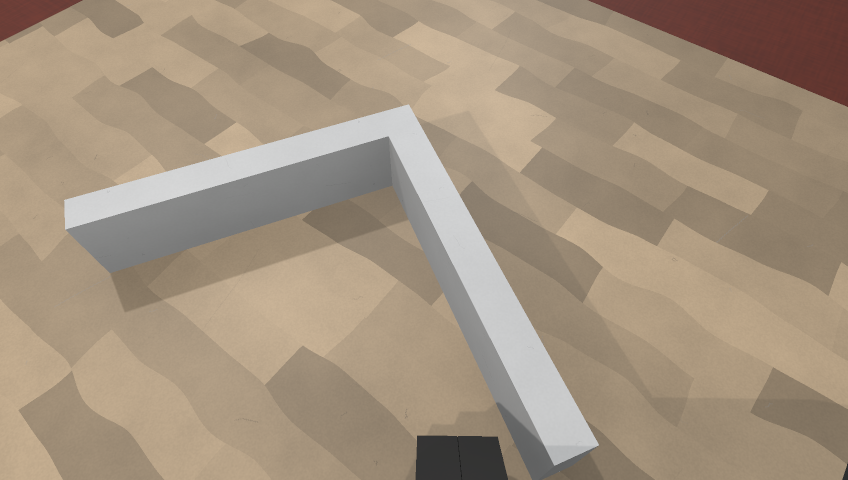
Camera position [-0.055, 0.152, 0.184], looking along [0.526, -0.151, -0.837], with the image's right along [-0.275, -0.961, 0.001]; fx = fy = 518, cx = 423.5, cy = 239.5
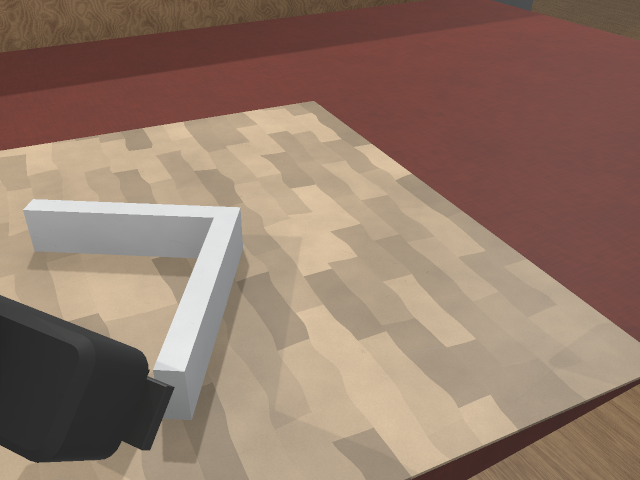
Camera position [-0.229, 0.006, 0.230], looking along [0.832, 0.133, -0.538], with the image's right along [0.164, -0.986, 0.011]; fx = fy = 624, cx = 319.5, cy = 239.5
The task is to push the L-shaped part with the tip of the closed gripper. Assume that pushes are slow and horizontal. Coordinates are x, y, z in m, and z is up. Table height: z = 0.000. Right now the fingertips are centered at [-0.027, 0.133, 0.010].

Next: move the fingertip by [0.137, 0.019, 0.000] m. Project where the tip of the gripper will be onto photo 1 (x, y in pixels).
[321, 156]

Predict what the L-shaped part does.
It slides along with almost no turn.
